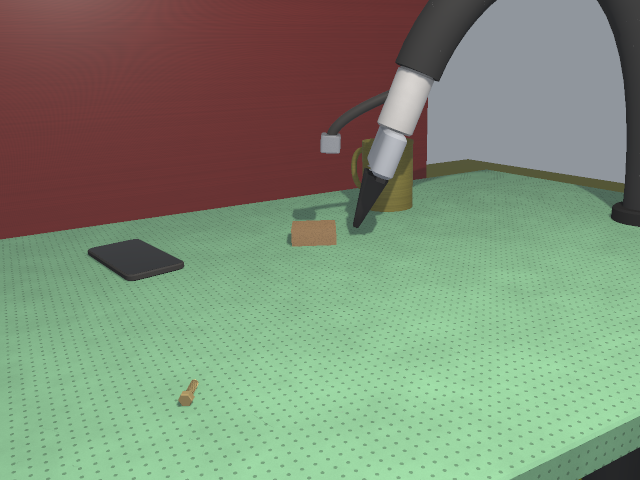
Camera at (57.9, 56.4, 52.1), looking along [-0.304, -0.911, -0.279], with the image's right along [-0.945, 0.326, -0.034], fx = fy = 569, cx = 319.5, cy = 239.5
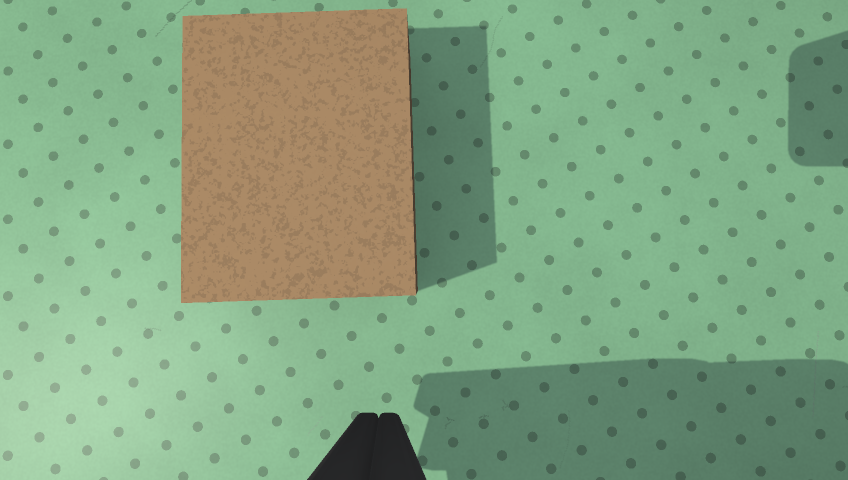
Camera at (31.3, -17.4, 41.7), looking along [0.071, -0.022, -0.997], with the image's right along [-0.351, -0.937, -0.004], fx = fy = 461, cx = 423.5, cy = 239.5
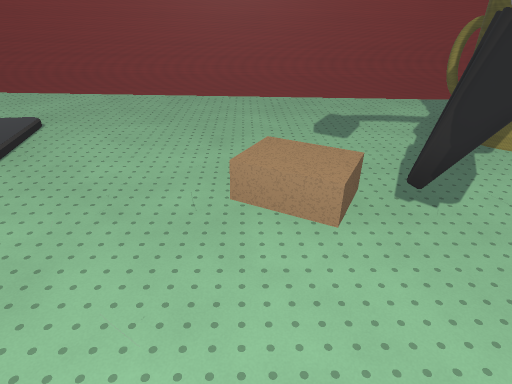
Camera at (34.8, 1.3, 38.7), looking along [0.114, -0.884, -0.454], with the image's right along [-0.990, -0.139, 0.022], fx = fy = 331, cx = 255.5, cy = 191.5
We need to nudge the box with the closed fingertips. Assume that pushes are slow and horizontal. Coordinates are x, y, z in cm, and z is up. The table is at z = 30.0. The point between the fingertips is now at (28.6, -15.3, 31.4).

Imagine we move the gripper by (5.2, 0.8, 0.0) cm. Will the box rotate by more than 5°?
Yes.

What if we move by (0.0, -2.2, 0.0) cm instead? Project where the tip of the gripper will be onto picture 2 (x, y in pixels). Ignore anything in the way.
(474, 389)

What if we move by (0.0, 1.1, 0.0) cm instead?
(329, 444)

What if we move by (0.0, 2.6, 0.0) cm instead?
(265, 468)
